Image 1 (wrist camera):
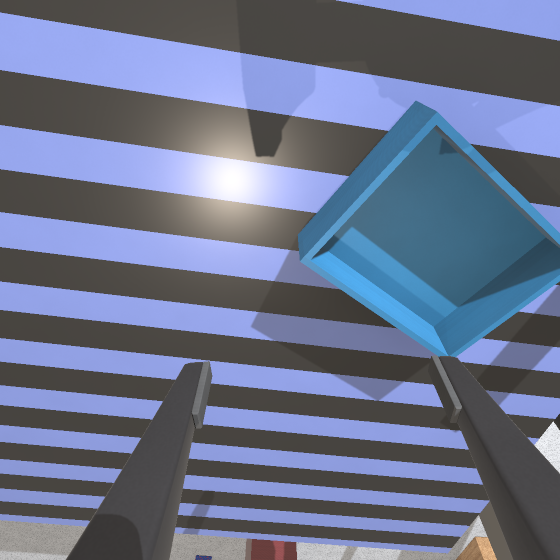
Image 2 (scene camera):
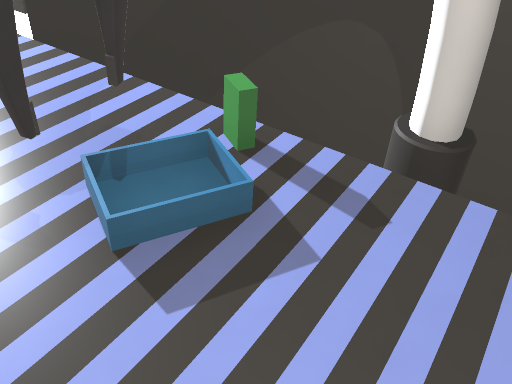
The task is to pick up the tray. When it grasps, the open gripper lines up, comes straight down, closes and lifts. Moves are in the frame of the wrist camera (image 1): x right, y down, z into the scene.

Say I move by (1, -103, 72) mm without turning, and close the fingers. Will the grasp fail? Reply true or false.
true
